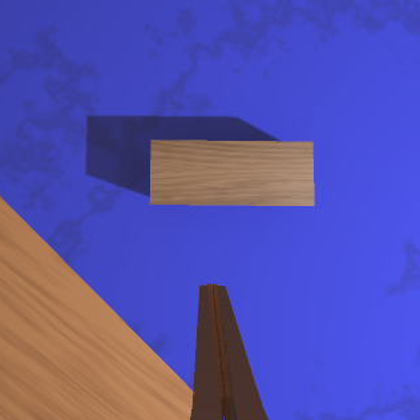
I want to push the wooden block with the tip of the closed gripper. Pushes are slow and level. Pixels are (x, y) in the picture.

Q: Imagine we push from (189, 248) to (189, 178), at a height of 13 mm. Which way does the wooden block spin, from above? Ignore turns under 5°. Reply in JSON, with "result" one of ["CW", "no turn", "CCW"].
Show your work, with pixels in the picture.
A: In the picture, it goes mostly up.
The center of mass is at (227, 172).
The push's line passes left of the center of mass.
Pushing up, left of the center of mass, turns it clockwise.
Answer: {"result": "CW"}
